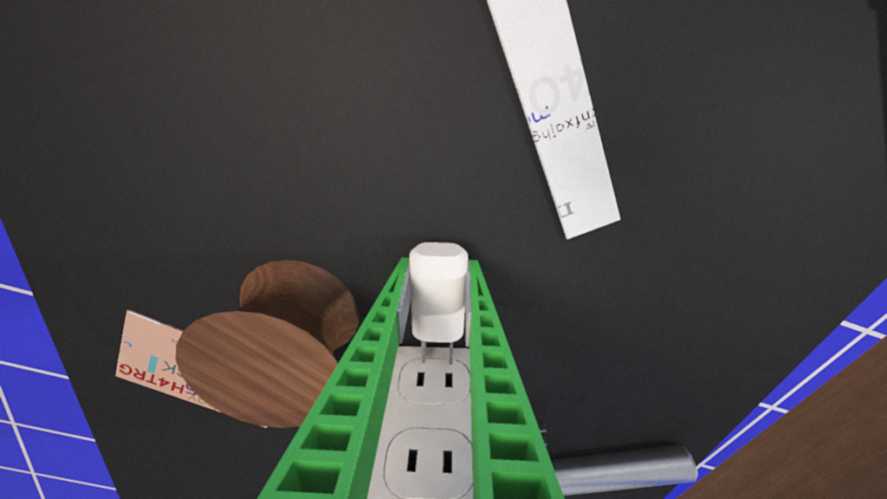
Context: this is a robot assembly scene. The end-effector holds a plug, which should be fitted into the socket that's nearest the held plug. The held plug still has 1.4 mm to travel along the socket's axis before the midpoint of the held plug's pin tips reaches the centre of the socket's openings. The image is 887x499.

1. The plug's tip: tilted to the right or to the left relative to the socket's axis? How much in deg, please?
0°
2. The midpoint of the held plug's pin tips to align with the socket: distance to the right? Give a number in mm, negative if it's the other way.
-1.2
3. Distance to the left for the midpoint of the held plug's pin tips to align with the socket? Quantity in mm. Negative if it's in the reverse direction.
1.2
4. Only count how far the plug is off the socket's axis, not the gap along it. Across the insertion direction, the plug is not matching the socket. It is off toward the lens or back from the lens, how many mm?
Back from the lens, 10.5 mm.
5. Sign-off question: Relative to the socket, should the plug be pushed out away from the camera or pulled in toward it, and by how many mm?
In toward the camera, 10.5 mm
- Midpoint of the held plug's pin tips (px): (437, 359)
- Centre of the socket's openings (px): (434, 379)
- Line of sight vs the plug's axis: 44°
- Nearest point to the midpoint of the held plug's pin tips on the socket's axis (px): (434, 377)
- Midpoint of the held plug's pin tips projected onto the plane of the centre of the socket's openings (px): (437, 361)
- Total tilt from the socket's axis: 0°
